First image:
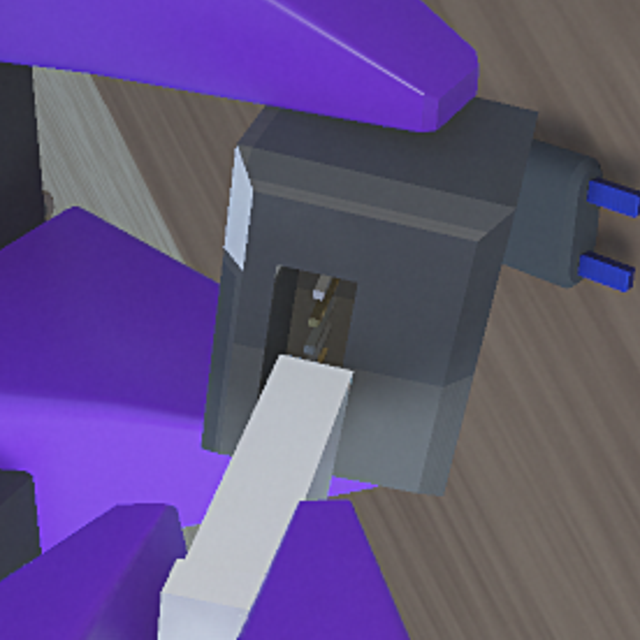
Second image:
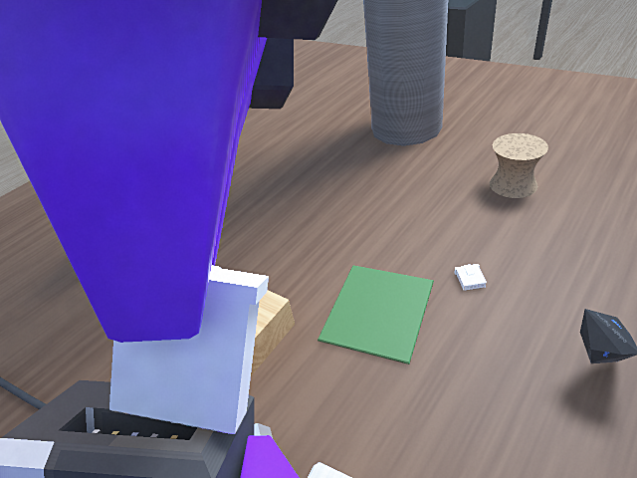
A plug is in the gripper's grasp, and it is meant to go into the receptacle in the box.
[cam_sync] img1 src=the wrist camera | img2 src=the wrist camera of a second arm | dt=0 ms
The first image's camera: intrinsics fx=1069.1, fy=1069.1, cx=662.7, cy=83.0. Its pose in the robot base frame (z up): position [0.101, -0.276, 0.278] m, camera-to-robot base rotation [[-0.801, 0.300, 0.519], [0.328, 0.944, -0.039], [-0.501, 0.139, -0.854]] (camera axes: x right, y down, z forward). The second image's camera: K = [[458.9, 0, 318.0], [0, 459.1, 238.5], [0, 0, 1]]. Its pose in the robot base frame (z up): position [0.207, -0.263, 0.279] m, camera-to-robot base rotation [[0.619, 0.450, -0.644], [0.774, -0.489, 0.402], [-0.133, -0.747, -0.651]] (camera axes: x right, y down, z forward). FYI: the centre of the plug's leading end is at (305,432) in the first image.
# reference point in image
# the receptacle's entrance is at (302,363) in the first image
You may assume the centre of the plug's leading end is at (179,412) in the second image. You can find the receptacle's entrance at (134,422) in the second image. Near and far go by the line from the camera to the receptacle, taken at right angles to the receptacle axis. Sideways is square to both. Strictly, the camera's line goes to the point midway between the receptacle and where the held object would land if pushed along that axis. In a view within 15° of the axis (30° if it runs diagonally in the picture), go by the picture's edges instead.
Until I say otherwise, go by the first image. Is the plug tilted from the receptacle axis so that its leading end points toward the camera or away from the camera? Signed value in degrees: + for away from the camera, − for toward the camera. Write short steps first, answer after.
If it were straight, the plug would be seen about 46° from end-on
It's seen about 53° from end-on
Its rear end leans 53 - 46 = 7° away from the camera, so its leading end points toward the camera
=> -7
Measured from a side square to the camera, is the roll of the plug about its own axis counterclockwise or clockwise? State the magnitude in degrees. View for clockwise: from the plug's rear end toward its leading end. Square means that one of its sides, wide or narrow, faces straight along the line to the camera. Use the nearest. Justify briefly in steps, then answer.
Across its leading end, its midline runs from (270,424) to (339,440)
Square to the camera, that would run from (271,421) to (338,443)
So it's rolled about 8° counterclockwise
=> Counterclockwise, 8°
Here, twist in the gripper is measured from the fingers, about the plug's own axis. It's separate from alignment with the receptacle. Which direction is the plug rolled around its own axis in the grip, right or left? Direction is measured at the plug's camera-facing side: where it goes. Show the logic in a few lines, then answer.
Across its leading end, its midline runs from (270,424) to (339,440)
Square in the fingers, that would run from (270,431) to (339,434)
So it's rolled about 16° right
=> Right
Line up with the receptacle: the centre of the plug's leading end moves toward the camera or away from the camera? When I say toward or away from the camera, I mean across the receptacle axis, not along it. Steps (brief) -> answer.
The first image: leading end at (305,432), receptacle at (302,363)
The second image: leading end at (179,412), receptacle at (134,422)
Let g be the gap along the axis, d the offset away from the first image's camera, and s the offset to the right in the first image
s ≈ 2.1 mm
In the first image it looks 4.3 mm out along the axis: 0.69 g + 0.73 d - 0.01 s = 4.3
In the second image it looks 0.2 mm out along the axis: 0.88 g - 0.3 d + 0.37 s = 0.2
Solving: g = 1.0 mm, d = 4.9 mm
=> Toward
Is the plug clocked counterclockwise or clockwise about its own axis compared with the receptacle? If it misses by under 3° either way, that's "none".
none
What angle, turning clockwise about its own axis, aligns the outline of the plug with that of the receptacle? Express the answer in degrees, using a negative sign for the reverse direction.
-1
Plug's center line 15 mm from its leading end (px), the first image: (224,632)
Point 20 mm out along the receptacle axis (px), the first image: (189,611)
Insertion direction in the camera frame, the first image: [0.00, -0.43, 0.90]
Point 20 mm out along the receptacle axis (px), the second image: (127,261)
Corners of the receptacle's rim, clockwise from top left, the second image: (57,430), (85,407), (205,415), (189,440)
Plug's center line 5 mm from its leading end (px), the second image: (183,375)
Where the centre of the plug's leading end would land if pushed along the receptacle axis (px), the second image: (179,420)
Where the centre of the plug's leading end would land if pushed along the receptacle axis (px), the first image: (309,422)
